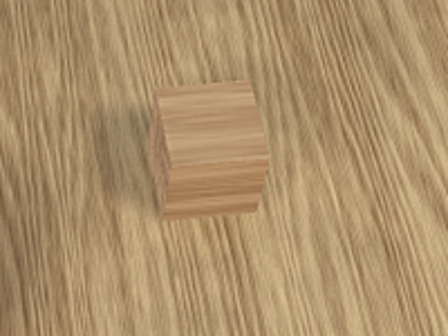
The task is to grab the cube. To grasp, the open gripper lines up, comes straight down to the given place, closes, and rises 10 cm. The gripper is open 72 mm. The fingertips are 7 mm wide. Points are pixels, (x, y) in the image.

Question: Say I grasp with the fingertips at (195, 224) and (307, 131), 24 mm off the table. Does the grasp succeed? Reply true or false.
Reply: false
